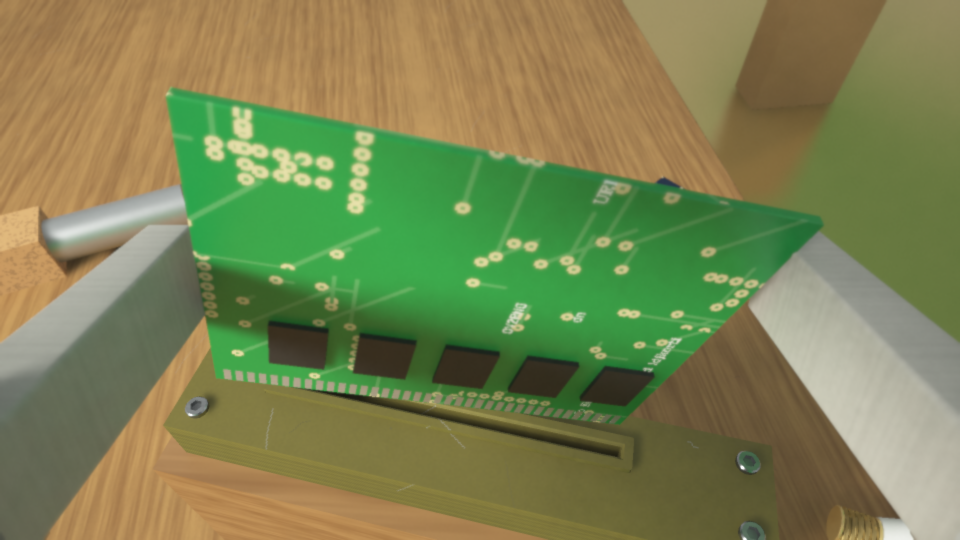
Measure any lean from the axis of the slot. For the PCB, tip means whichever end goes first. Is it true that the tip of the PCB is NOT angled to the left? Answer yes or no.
no
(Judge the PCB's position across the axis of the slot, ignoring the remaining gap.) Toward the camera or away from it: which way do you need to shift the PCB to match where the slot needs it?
Away
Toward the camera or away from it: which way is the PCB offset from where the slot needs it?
Toward
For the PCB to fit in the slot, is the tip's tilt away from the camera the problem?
Yes
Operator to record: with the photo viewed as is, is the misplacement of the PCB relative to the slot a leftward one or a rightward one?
Leftward
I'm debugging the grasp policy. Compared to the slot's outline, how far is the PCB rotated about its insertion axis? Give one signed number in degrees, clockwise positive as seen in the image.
-13.0°
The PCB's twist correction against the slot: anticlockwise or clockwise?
The twist correction is clockwise.
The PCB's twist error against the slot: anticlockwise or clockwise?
The twist error is anticlockwise.
